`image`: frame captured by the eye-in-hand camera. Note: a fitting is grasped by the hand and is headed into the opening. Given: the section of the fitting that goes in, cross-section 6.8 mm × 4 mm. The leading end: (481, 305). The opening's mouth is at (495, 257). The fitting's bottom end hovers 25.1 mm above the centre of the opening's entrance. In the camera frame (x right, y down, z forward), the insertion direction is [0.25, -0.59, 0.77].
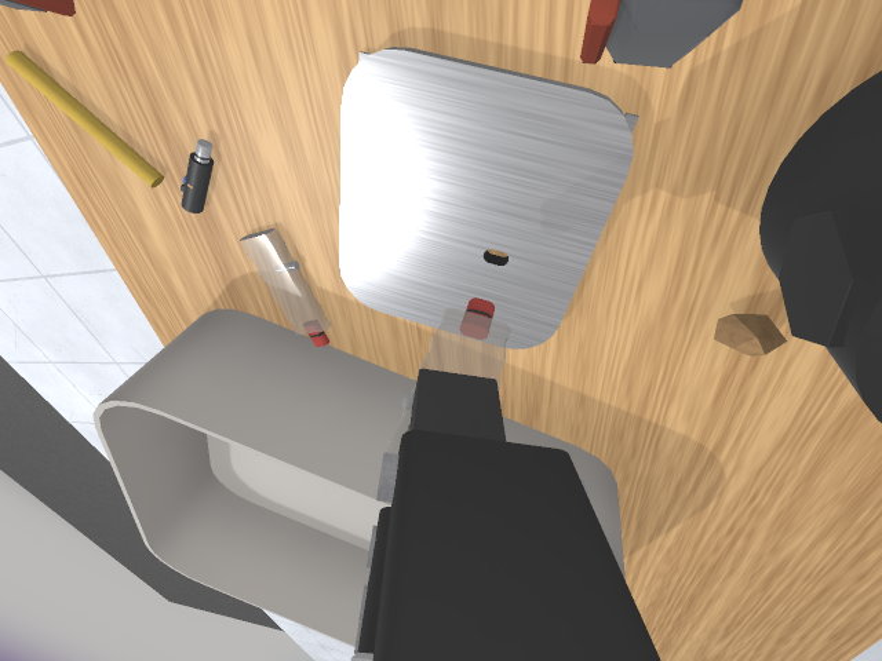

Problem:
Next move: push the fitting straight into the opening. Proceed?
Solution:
Yes. It's lined up and straight, so slide it straight in.

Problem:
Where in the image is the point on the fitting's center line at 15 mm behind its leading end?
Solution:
(470, 343)

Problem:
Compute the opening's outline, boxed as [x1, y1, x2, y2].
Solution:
[483, 249, 508, 266]

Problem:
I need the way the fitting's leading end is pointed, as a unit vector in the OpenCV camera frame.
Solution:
[0.25, -0.59, 0.77]

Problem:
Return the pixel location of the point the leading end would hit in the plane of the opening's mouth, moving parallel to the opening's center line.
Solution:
(496, 257)

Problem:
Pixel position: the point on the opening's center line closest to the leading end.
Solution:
(481, 305)
